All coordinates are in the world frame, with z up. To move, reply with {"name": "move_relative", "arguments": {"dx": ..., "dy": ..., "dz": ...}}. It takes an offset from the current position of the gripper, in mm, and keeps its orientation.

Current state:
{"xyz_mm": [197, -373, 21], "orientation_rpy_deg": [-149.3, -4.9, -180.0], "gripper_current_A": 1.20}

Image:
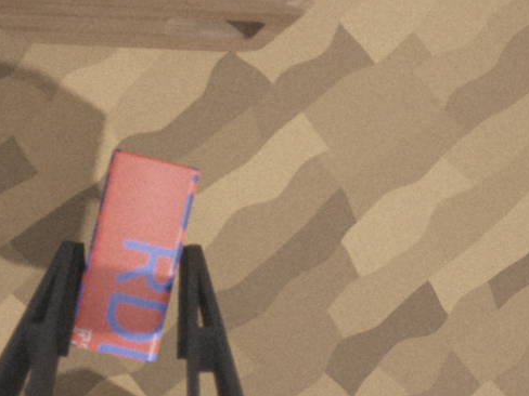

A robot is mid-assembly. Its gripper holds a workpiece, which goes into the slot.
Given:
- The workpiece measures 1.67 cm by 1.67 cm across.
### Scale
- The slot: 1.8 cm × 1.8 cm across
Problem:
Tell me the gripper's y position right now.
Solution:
-373
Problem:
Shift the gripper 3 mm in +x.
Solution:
{"name": "move_relative", "arguments": {"dx": 3, "dy": 0, "dz": 0}}
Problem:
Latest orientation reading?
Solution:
[-149.3, -4.9, -180.0]
